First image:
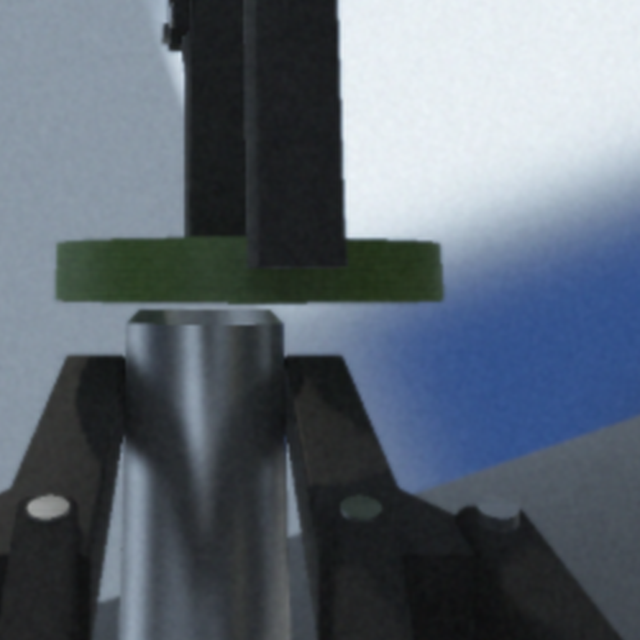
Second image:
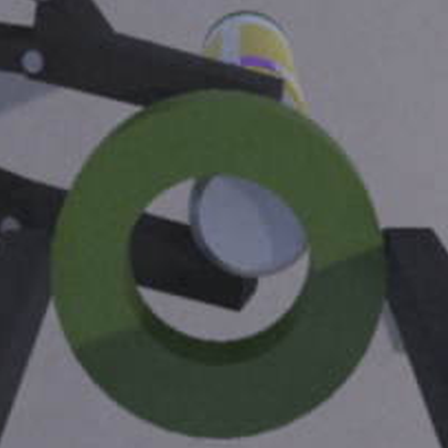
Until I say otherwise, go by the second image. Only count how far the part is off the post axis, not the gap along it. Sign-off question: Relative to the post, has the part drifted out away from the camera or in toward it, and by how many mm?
Out away from the camera, 6 mm

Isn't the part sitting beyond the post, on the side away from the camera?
Yes

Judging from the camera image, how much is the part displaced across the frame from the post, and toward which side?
7 mm toward the left
